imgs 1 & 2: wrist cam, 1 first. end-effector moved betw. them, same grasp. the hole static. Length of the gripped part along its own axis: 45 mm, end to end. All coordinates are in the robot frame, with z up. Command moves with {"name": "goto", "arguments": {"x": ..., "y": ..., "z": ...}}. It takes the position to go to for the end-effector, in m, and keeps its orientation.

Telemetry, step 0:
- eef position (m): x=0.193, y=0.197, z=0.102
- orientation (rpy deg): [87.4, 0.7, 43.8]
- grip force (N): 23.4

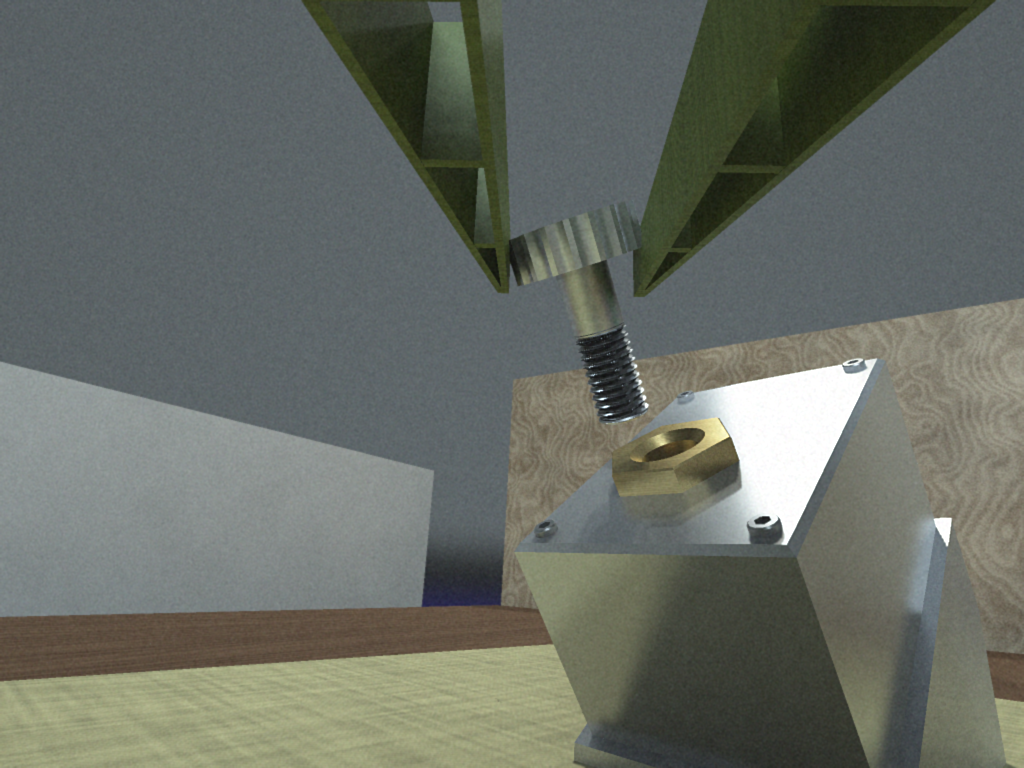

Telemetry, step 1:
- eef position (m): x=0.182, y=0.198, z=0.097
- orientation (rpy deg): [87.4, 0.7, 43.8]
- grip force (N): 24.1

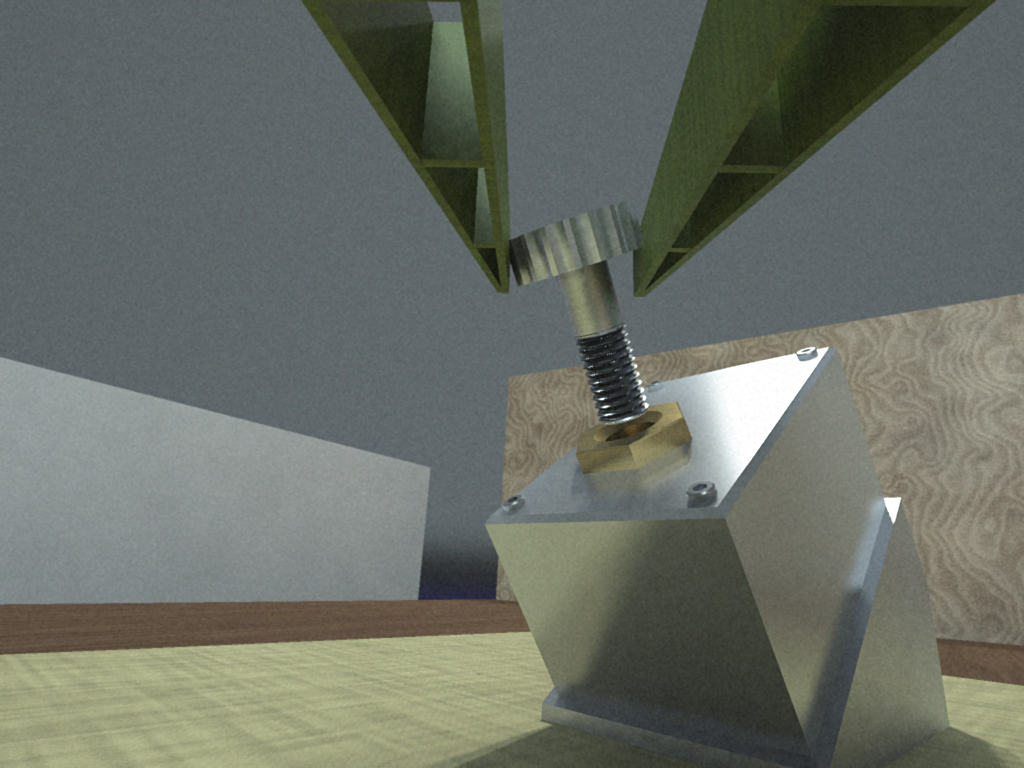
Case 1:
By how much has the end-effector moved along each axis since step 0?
x=-0.011, y=0.001, z=-0.005
